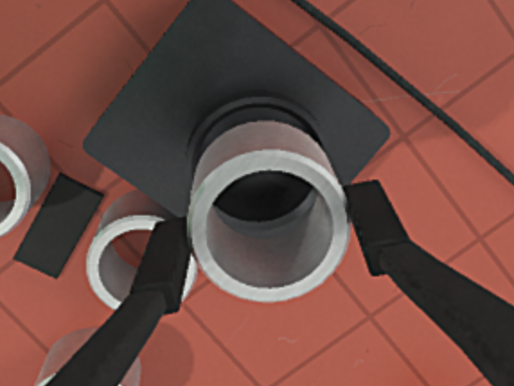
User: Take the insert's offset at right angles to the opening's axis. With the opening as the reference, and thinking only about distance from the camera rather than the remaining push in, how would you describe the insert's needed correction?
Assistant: Further from the camera
